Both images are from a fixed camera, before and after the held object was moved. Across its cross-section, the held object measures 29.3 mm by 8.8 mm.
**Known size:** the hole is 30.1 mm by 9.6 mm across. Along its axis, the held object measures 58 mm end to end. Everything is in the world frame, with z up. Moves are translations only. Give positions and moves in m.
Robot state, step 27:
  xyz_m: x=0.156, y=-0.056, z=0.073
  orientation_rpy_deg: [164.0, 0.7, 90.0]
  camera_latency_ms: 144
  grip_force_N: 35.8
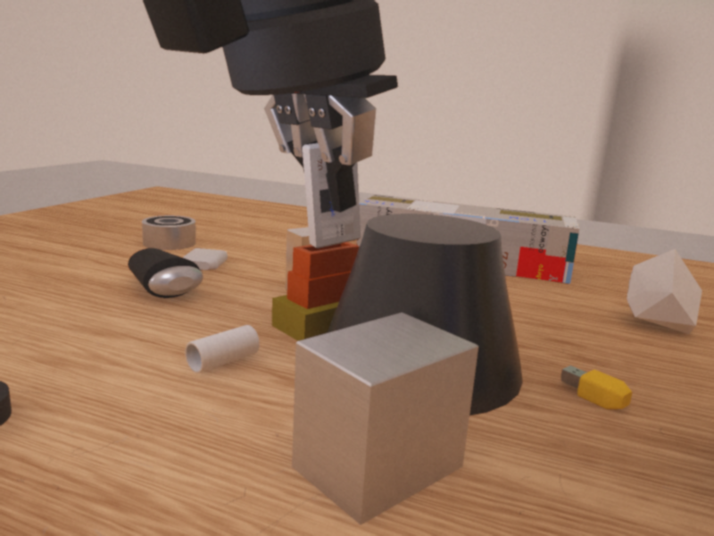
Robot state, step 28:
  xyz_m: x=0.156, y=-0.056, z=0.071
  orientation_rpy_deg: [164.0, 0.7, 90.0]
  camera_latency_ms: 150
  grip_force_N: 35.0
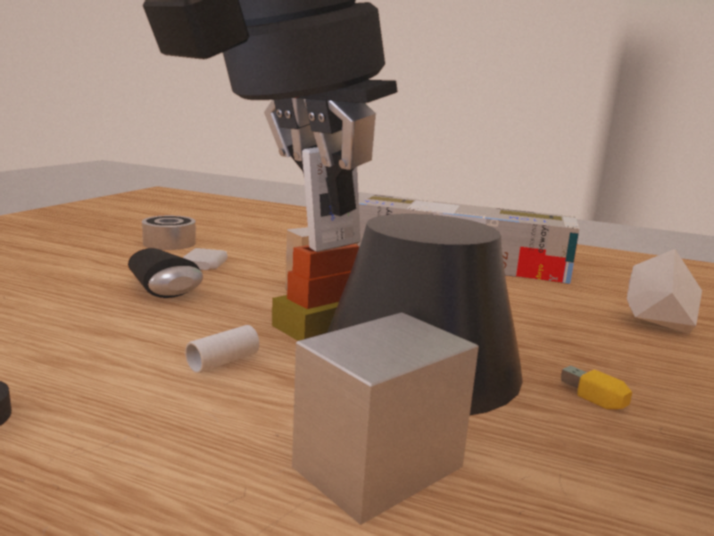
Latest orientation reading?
[164.0, 0.7, 90.0]
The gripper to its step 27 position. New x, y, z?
x=0.156, y=-0.056, z=0.073
